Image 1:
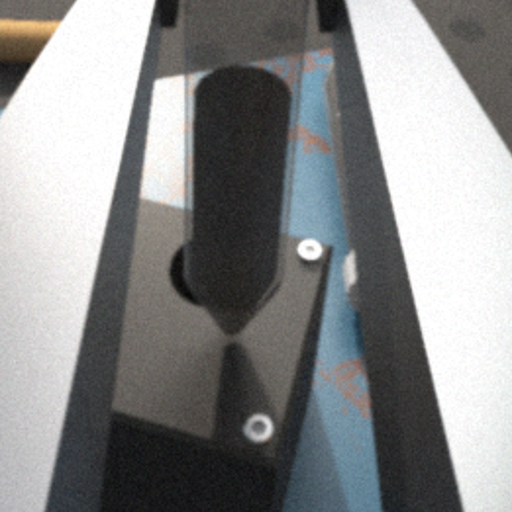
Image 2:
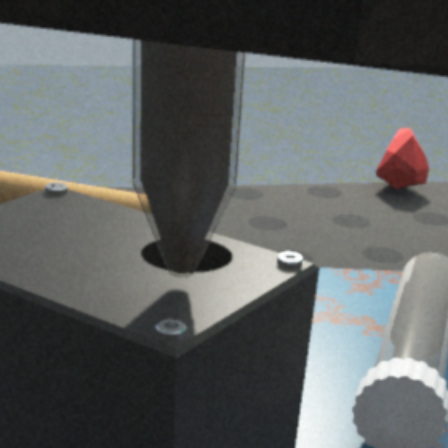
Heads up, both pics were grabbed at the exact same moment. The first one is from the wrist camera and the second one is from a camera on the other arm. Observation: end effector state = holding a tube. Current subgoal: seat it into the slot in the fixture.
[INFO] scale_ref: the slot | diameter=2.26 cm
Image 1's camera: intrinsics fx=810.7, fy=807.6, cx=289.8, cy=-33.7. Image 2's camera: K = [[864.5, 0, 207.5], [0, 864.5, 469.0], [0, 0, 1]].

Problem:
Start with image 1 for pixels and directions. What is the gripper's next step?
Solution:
Shift the tube 5 mm left and 18 mm farther from the camera. Then push it straight in.
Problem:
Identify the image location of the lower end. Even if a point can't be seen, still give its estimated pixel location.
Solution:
(232, 325)
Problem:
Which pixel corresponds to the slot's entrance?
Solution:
(213, 269)
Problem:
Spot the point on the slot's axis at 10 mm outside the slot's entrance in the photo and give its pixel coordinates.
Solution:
(214, 242)
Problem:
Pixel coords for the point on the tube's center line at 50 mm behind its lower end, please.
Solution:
(239, 168)
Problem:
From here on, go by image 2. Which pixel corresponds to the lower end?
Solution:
(181, 273)
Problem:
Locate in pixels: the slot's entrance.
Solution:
(187, 254)
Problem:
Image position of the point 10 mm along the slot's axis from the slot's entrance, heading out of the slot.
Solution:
(188, 214)
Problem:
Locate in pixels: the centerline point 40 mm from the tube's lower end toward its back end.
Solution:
(188, 81)
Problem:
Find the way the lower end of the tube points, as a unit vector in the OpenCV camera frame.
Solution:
[-0.05, 0.82, 0.57]
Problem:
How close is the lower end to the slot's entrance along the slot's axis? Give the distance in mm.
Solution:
3 mm
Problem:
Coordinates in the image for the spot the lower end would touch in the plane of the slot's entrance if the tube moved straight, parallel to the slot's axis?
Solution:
(180, 285)
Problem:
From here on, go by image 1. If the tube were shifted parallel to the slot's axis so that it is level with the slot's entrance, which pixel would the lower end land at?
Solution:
(231, 333)
